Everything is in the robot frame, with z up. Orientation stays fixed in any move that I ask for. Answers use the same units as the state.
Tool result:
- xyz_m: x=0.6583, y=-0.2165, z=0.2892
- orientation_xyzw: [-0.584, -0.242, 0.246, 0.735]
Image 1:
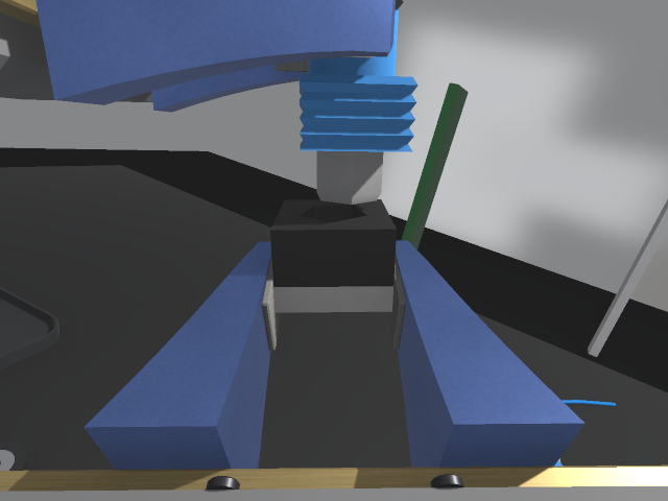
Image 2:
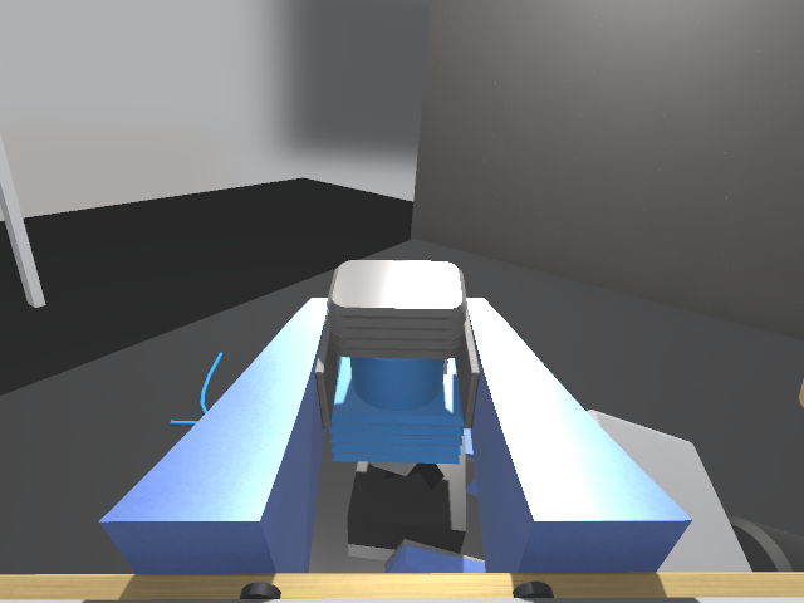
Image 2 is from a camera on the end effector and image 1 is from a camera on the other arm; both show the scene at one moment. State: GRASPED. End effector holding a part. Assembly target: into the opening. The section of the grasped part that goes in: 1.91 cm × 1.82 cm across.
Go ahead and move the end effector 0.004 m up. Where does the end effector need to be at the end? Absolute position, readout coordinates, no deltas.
x=0.6583, y=-0.2165, z=0.2932
